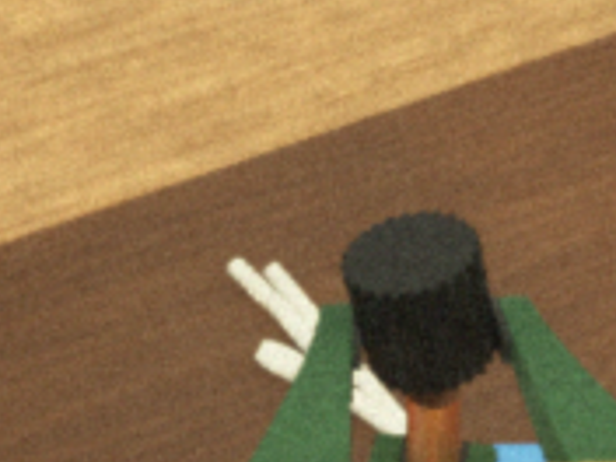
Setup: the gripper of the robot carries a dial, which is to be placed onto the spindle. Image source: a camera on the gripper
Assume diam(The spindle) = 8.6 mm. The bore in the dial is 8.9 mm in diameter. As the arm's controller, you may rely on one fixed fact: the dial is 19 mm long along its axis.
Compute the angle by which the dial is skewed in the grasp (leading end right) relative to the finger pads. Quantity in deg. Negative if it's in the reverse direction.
10.6

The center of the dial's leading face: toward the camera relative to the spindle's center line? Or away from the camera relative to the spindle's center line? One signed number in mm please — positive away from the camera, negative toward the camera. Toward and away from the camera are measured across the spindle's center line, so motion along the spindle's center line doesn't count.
2.0

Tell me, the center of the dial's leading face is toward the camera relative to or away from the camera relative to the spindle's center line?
Away

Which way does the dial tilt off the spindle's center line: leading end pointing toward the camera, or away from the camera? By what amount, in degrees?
Away, 1.6 deg

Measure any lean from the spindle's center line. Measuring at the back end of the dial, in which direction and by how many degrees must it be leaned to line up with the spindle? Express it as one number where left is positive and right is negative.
-10.5°

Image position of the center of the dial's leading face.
[433, 349]

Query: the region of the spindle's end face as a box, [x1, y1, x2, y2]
[406, 371, 461, 409]

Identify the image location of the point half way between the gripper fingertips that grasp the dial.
[424, 311]

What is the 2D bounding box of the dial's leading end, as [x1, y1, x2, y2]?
[373, 310, 493, 393]

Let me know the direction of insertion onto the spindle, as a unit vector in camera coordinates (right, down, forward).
[0.01, 0.82, 0.57]

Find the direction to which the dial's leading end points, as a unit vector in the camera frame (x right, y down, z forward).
[0.20, 0.79, 0.57]

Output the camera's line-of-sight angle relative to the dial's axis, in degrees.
48.8 deg
